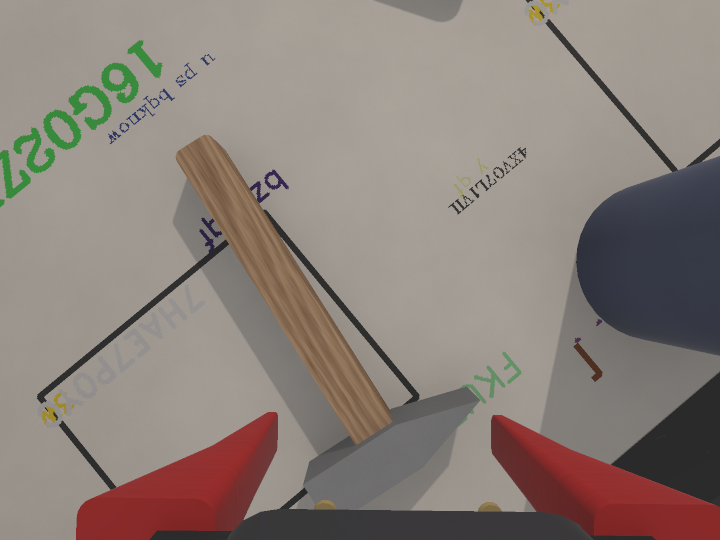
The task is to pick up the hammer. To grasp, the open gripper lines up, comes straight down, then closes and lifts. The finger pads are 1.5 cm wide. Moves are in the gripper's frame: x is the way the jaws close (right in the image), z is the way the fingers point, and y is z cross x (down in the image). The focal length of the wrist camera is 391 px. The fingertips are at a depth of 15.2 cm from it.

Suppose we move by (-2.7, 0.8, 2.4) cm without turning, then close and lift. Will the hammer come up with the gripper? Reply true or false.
false

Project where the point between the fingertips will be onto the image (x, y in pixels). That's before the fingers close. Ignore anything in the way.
(320, 428)

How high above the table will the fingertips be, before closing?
0.9 cm

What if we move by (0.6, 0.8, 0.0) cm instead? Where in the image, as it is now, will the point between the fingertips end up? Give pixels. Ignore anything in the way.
(399, 454)

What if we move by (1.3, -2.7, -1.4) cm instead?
(423, 370)

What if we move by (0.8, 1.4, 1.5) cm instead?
(401, 451)

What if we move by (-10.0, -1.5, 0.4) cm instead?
(134, 388)

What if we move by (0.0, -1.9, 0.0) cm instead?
(385, 384)

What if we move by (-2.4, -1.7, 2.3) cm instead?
(328, 374)
